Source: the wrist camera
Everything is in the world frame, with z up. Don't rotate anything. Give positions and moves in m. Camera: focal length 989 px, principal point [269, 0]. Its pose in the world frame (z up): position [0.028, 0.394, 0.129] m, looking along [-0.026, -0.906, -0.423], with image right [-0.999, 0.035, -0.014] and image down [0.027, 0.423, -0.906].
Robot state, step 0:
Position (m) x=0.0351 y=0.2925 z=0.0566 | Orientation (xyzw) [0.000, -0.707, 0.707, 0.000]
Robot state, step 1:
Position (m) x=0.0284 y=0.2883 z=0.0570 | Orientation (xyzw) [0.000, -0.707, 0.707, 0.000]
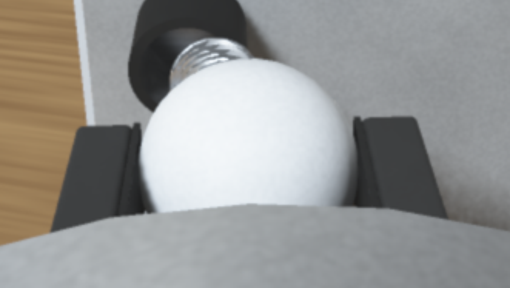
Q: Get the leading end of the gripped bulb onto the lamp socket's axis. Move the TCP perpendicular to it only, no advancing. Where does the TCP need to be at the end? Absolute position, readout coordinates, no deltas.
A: x=0.0324 y=0.2883 z=0.0574
